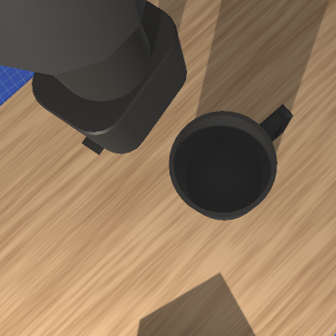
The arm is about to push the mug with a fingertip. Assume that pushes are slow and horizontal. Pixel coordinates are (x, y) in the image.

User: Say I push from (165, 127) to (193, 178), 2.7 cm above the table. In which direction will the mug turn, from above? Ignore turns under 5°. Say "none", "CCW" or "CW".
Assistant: CCW
